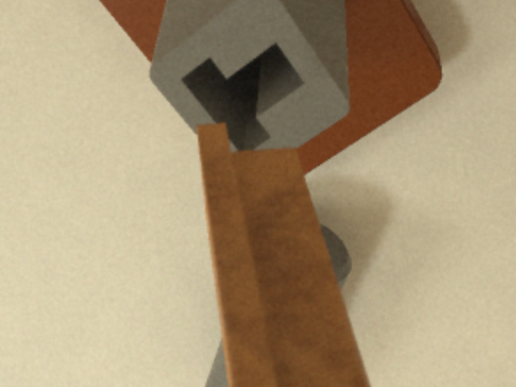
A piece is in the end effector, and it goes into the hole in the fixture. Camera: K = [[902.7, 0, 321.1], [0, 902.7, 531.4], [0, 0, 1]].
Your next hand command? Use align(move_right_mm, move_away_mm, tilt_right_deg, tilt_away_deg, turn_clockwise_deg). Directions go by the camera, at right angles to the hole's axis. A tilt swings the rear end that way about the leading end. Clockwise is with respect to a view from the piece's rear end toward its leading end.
align(-0.8, -0.9, -8, 7, -35)
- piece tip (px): (248, 169)
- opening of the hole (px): (250, 91)
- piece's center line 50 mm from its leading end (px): (287, 343)
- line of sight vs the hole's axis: 26°
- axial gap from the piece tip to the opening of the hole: 23.9 mm
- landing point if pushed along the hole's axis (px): (254, 97)
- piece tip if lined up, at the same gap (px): (244, 164)
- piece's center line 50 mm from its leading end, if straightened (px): (230, 379)
